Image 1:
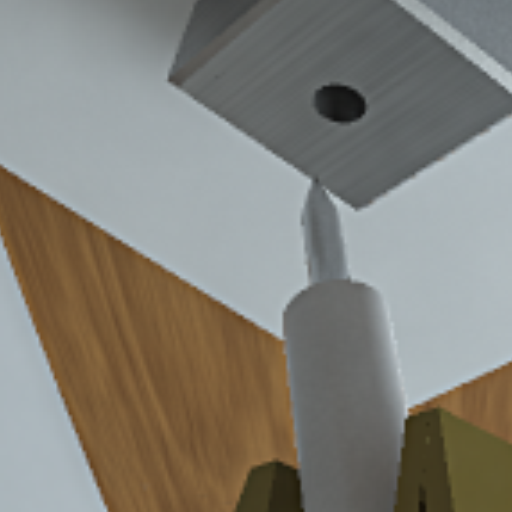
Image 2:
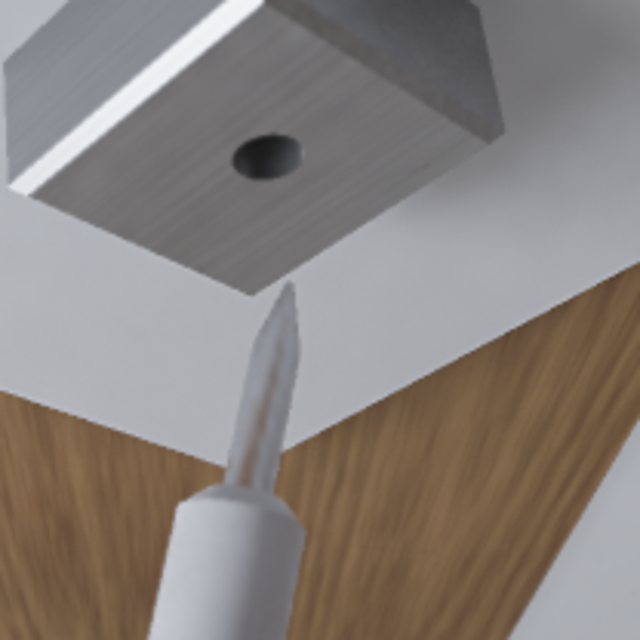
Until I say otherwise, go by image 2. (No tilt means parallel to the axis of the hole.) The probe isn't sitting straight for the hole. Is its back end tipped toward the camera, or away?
Away
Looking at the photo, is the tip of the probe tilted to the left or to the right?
To the right.
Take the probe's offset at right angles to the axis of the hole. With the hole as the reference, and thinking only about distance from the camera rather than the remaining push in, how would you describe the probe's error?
Further from the camera than the target
